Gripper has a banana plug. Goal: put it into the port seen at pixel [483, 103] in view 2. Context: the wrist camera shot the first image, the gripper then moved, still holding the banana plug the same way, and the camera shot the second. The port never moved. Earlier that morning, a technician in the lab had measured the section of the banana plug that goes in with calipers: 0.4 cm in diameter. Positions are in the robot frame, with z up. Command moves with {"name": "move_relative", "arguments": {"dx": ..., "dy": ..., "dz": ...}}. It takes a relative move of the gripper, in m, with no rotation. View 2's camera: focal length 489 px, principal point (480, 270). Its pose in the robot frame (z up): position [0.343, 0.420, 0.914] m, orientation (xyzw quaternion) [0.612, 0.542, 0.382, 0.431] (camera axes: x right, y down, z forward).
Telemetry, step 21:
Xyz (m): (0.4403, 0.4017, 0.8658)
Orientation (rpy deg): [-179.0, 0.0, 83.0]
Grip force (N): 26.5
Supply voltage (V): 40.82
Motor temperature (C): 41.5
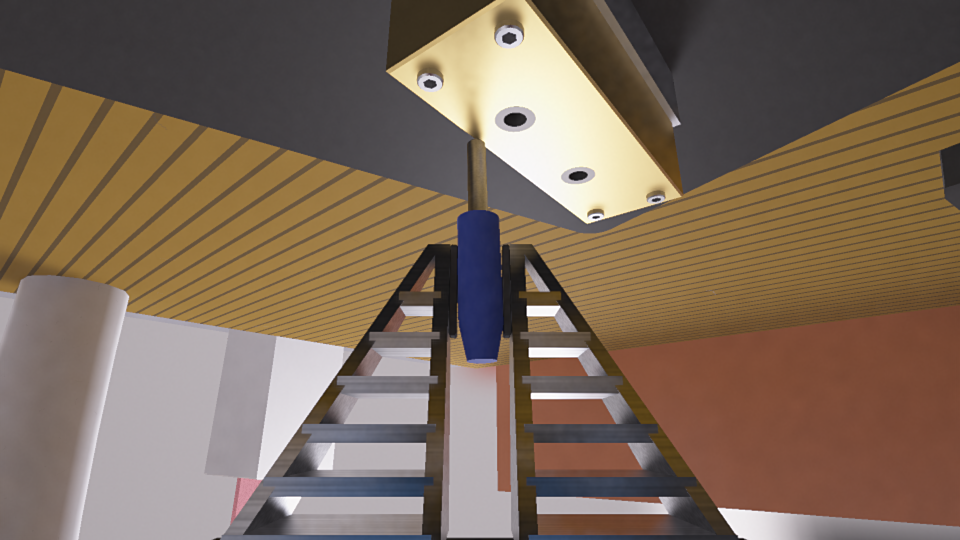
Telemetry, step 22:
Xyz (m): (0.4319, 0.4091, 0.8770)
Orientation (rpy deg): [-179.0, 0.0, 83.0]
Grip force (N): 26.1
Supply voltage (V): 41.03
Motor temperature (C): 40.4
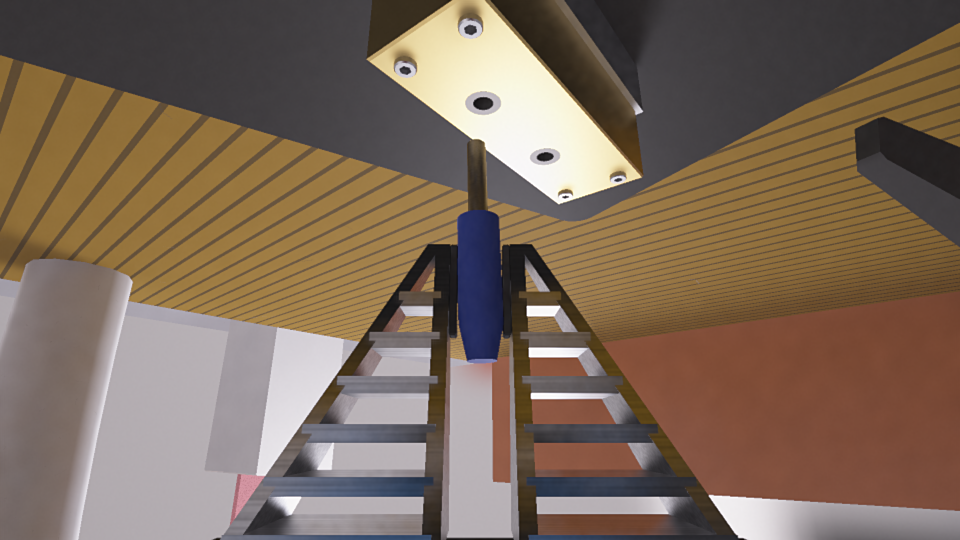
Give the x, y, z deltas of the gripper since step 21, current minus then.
(-0.0084, 0.0074, 0.0112)
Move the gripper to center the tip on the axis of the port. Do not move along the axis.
{"name": "move_relative", "arguments": {"dx": 0.0020, "dy": 0.0013, "dz": 0.0000}}
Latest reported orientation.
[-179.0, 0.0, 83.0]
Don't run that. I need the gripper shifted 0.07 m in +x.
{"name": "move_relative", "arguments": {"dx": 0.0700, "dy": 0.0000, "dz": 0.0000}}
